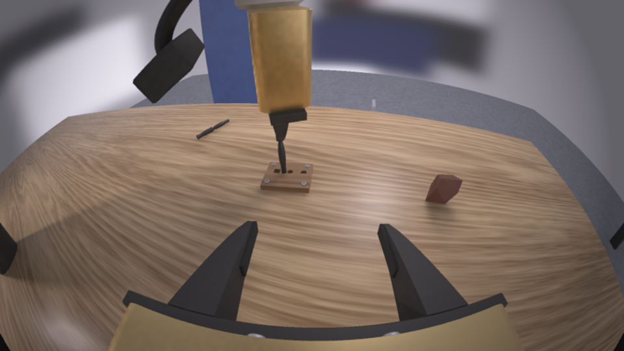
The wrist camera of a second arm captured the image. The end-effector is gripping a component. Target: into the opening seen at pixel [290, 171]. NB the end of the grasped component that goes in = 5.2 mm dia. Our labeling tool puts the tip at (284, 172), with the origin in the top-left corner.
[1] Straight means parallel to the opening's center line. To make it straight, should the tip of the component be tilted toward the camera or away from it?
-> The tip should be tilted 9.6° away from the camera.
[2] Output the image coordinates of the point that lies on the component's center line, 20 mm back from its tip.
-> (281, 154)
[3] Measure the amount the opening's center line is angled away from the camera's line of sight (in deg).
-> 52.8
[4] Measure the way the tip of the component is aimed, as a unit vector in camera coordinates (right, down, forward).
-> [0.05, 0.89, 0.45]
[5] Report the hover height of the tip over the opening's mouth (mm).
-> 1
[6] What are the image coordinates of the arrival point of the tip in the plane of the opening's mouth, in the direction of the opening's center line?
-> (284, 172)
